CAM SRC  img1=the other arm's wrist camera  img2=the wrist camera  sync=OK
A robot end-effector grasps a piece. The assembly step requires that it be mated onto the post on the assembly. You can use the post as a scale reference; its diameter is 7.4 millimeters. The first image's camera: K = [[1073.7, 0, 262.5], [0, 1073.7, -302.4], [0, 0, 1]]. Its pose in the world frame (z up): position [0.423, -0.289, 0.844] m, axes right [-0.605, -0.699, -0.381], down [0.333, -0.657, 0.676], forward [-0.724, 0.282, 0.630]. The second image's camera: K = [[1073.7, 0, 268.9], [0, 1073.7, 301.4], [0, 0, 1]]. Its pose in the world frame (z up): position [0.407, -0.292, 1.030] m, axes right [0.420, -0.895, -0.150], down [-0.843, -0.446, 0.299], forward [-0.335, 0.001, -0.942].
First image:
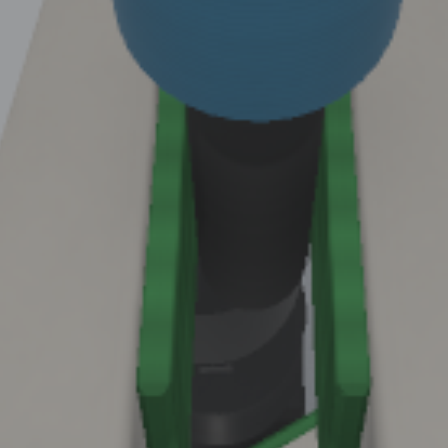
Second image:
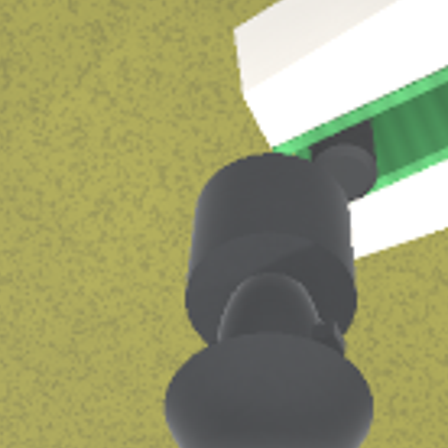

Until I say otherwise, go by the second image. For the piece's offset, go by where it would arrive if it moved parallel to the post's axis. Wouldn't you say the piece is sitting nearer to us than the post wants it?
Yes
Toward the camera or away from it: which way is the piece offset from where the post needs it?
Toward
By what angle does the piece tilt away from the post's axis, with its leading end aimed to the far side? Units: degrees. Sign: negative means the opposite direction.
-1
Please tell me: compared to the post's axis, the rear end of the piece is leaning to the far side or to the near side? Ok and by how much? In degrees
Far side, 1°
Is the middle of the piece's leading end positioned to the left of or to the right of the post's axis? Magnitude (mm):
Left, 7.6 mm
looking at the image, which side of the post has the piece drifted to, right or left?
left
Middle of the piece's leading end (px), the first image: (205, 201)
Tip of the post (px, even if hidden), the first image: (253, 254)
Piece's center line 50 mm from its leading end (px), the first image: (224, 372)
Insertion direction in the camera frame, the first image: [0.01, -0.71, -0.70]
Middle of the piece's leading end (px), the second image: (272, 218)
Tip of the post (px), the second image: (344, 178)
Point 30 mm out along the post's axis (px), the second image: (358, 362)
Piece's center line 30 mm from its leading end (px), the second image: (268, 433)
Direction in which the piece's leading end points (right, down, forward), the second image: [0.01, -0.63, 0.78]
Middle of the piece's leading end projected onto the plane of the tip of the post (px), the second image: (273, 173)
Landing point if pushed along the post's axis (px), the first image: (202, 156)
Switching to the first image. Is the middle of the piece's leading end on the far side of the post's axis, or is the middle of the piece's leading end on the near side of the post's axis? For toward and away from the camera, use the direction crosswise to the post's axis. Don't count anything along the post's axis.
Far side
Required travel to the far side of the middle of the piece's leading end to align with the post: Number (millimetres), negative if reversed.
-6.8
